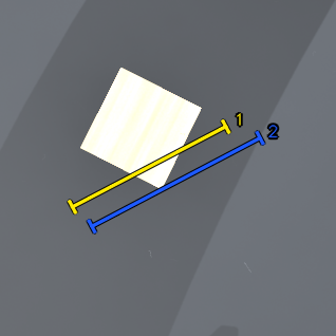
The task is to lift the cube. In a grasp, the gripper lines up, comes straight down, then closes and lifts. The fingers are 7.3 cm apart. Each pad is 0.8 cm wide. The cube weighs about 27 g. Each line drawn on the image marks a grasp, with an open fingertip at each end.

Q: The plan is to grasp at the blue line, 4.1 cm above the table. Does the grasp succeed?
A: No.
